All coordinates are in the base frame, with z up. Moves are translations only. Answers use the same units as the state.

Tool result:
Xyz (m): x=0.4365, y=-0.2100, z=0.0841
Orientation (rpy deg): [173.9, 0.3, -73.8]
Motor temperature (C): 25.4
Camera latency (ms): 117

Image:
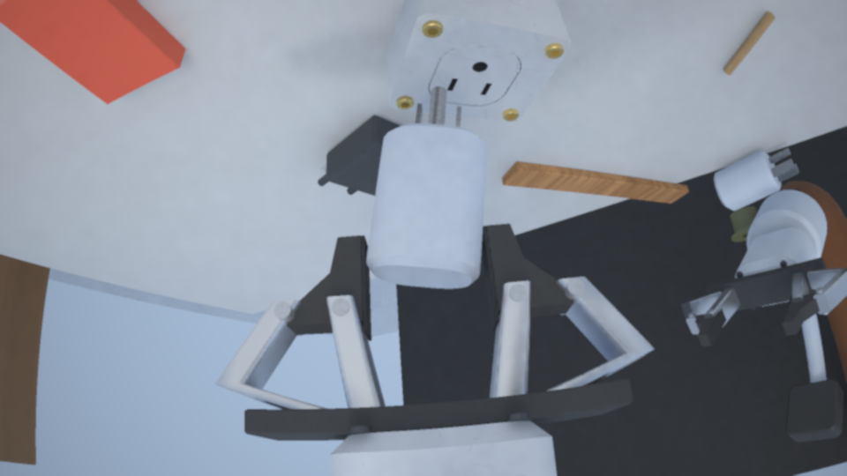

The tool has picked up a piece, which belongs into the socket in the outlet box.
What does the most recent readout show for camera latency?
117 ms
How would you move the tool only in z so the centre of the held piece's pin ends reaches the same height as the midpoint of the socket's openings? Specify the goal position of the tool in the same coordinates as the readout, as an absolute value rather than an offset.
x=0.4365, y=-0.2100, z=0.0698
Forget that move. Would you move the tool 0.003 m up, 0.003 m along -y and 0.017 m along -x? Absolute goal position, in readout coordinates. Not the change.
x=0.4195, y=-0.2130, z=0.0871
